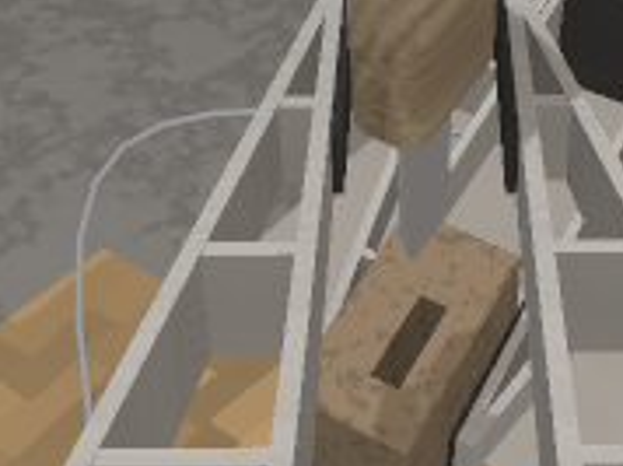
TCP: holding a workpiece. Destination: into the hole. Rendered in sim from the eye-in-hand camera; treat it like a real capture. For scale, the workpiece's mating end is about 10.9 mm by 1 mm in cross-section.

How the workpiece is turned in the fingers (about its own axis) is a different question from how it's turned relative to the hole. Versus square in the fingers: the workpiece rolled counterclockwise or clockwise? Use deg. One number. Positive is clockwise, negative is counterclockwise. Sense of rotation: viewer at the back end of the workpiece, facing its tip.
+31

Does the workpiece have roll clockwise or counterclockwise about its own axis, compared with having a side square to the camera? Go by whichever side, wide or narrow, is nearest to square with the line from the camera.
clockwise

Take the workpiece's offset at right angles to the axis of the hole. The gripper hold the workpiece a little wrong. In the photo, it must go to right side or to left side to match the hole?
Left side

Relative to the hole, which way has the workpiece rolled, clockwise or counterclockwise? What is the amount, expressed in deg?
3 degrees clockwise

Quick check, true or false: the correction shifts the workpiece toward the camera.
True

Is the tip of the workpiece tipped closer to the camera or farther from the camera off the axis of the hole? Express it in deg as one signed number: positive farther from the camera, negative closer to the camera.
0

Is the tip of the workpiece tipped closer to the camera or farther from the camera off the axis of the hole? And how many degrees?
0 degrees

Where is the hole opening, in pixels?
(410, 340)

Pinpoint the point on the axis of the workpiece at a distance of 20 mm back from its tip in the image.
(424, 147)

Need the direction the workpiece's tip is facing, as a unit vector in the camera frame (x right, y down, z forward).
[-0.01, 0.73, 0.69]

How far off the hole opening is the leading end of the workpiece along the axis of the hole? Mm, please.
19 mm

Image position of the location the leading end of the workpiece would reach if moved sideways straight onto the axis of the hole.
(408, 265)

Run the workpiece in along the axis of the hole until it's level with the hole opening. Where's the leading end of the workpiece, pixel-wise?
(425, 318)
